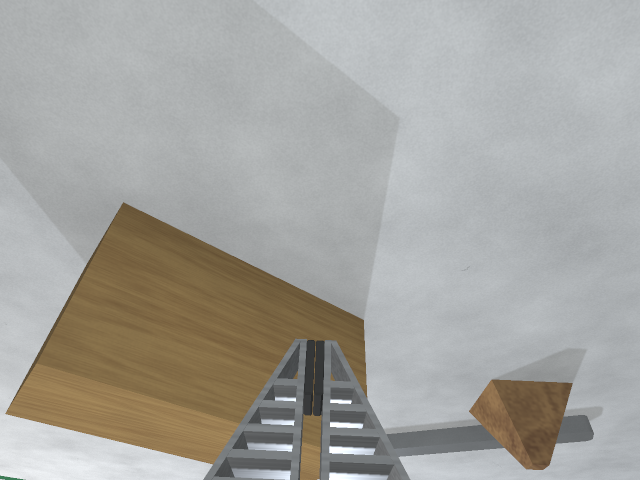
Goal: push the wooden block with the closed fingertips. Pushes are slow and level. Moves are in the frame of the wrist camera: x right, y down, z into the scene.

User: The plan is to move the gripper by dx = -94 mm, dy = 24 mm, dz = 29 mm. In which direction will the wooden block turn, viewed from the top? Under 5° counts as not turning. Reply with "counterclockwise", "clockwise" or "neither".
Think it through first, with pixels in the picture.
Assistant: The push goes from [315, 352] to [49, 397].
In the picture, it goes mostly left.
The center of mass is at [219, 357]. Projected to the push's height, it's at [206, 419].
The push's line passes above the center of mass.
Pushing left, above the center of mass, turns it counterclockwise.
Answer: counterclockwise
